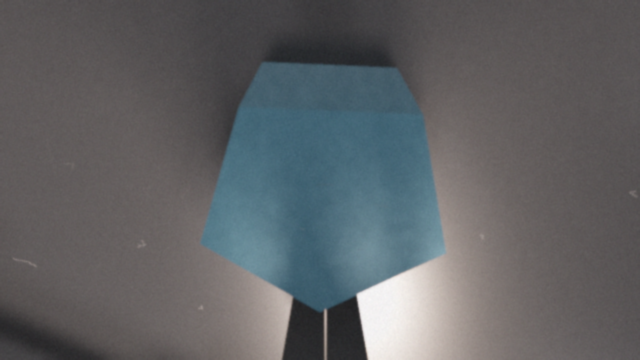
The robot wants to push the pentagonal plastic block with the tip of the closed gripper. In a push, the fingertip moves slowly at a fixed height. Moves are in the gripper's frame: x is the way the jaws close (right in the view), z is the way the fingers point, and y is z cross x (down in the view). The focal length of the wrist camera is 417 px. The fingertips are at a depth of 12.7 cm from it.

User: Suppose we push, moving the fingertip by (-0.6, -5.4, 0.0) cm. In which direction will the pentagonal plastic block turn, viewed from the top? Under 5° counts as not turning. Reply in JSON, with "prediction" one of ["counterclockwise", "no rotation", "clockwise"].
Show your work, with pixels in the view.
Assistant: The push goes from (325, 321) to (300, 165).
In the view, it goes mostly up.
The center of mass is at (325, 177). Projected to the push's height, it's at (325, 163).
The push's line passes left of the center of mass.
Pushing up, left of the center of mass, turns it clockwise.
Answer: {"prediction": "clockwise"}
